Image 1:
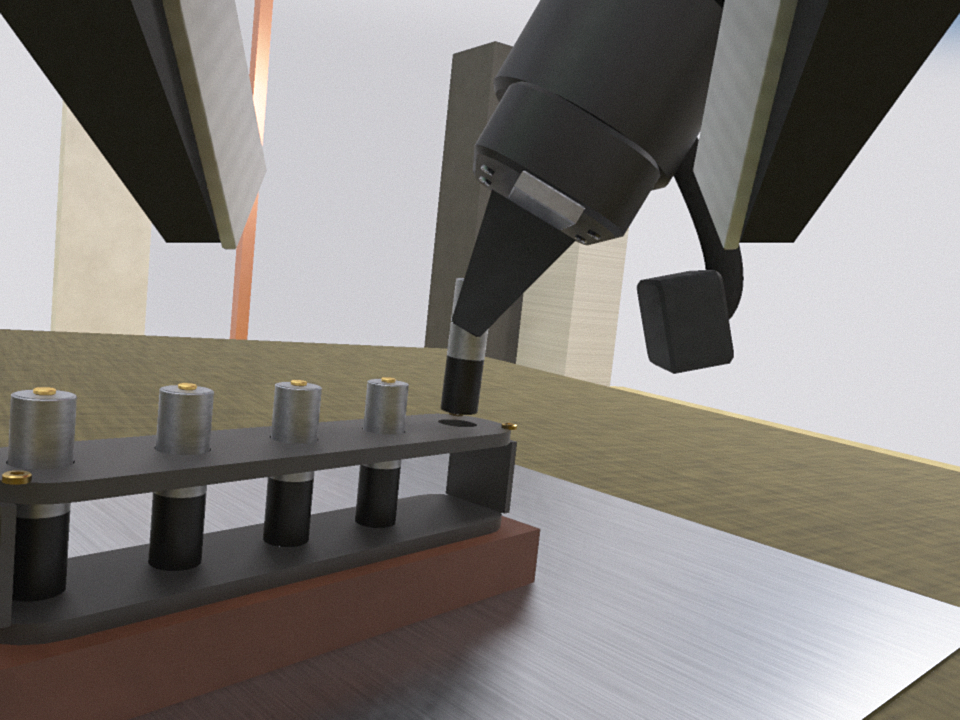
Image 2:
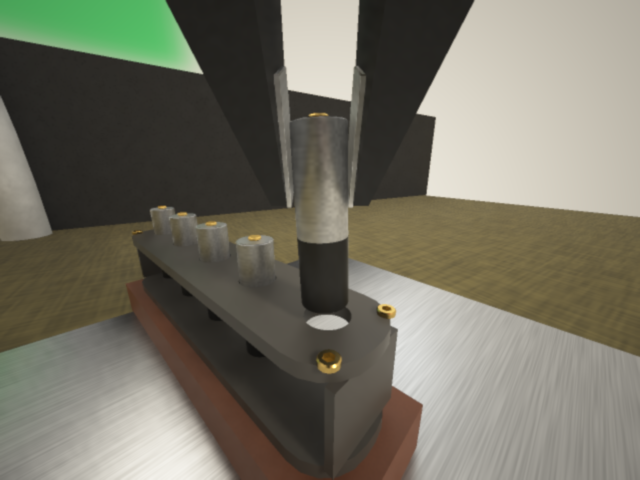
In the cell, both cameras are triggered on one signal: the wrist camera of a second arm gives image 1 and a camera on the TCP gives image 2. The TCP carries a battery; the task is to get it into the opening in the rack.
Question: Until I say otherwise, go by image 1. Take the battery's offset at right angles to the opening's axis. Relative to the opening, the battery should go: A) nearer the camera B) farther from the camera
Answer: B
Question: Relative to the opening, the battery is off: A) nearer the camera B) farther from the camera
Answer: A
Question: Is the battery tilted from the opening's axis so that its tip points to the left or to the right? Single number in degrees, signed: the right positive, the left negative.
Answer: -1
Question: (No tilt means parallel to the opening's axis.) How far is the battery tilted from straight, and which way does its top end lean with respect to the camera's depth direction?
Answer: 2 degrees, top end toward the camera
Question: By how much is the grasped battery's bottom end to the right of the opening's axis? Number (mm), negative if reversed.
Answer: 0.0
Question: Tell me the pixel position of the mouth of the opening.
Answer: (457, 423)
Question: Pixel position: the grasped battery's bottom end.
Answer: (458, 411)
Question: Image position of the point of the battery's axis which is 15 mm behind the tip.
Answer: (463, 372)
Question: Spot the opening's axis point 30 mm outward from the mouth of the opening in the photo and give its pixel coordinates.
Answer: (465, 345)
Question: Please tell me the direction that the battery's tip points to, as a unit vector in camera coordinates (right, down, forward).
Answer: [-0.13, 0.98, 0.14]
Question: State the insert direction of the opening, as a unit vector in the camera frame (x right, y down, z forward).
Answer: [-0.10, 0.99, 0.10]
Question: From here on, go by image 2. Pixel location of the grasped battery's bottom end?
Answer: (324, 300)
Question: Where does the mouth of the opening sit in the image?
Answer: (327, 314)
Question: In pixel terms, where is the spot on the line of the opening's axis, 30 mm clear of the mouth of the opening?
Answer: (328, 220)
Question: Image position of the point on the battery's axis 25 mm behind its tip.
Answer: (322, 221)
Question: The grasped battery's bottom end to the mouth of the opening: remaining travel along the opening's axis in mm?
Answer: 4.8 mm
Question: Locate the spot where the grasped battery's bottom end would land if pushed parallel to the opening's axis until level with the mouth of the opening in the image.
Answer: (324, 314)
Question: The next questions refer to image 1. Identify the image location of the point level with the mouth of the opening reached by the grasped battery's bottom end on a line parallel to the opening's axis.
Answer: (457, 423)
